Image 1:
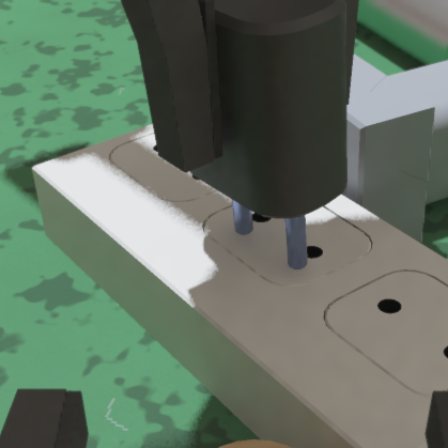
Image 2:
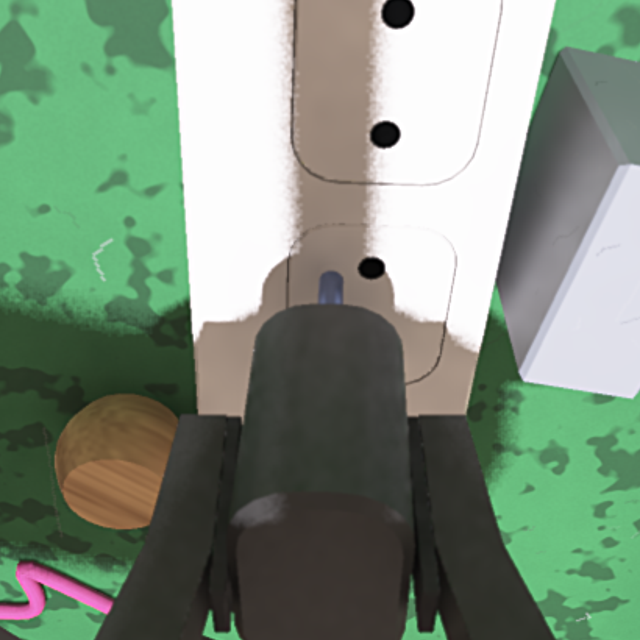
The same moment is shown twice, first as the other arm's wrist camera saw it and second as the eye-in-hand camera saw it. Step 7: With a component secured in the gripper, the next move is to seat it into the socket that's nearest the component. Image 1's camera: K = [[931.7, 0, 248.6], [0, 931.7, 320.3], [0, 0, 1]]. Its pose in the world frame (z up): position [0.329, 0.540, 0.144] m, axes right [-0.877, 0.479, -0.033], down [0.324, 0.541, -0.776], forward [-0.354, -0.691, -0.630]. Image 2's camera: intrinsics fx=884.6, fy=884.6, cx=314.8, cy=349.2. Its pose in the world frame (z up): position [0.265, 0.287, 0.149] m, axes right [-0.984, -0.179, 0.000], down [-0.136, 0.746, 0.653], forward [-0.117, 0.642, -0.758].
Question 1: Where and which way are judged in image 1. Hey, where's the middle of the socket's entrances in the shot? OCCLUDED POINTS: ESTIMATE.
(286, 234)
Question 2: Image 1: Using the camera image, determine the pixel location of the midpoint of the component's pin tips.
(270, 247)
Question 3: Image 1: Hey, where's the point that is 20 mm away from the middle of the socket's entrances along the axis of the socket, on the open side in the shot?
(285, 158)
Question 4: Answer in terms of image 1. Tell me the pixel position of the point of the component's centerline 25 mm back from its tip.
(262, 150)
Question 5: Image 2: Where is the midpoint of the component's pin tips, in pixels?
(330, 321)
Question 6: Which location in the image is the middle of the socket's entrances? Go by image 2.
(367, 310)
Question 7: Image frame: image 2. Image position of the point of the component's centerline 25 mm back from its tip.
(326, 416)
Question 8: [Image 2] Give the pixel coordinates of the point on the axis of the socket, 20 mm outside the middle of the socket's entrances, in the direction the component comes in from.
(373, 386)
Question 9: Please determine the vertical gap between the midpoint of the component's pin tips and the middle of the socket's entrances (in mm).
0.4 mm
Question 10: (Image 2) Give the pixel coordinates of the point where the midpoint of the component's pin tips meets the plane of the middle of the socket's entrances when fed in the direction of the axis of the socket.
(330, 320)
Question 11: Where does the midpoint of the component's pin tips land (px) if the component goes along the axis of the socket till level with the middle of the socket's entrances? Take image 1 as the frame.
(270, 248)
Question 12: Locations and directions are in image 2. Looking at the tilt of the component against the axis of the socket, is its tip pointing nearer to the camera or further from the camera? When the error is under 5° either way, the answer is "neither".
neither
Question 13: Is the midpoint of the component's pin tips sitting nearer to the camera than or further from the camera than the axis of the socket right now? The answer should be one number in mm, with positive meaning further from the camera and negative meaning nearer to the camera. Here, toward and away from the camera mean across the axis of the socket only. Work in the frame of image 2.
1.8
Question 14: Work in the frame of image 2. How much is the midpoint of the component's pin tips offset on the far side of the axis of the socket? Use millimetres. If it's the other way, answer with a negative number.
1.8
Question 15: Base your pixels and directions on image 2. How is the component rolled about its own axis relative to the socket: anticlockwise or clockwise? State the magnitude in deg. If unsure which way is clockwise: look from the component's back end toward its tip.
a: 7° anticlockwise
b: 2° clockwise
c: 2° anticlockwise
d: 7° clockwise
c
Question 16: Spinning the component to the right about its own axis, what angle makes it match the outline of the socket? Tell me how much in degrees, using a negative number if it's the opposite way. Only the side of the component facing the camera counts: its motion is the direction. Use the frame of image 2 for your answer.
2
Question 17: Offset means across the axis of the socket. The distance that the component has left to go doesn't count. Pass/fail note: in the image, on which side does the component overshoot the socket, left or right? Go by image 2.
Left
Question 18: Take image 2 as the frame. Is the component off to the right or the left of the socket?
It's off to the left.
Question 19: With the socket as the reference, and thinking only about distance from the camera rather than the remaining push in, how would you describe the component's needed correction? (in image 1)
Further from the camera
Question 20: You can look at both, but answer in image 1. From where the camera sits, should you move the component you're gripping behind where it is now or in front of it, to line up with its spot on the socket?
Behind
